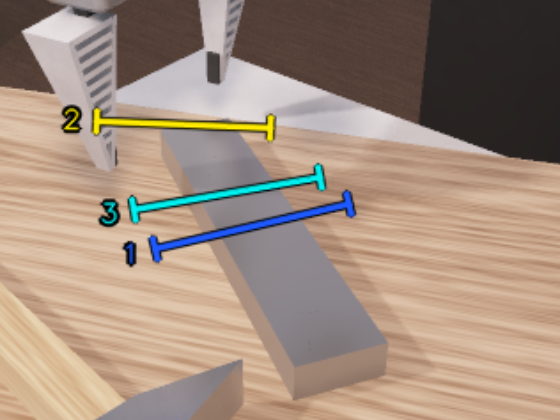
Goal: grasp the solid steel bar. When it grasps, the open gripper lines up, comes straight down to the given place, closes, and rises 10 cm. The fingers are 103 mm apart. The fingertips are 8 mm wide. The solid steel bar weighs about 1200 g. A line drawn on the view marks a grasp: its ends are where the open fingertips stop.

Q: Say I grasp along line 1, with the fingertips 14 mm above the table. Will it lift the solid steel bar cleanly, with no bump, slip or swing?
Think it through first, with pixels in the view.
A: Open fingertips: (155, 248) and (348, 203)
Way in: clear.
The fingers overlap it by 5 mm from their tips.
Width at the pads: 41 mm
Once gripped, the pads press on it head-on.
Weight: about 1200 g
Center of mass: (255, 234), 1 mm horizontally from the middle of where it's gripped
The pads can hold that.
Answer: Yes
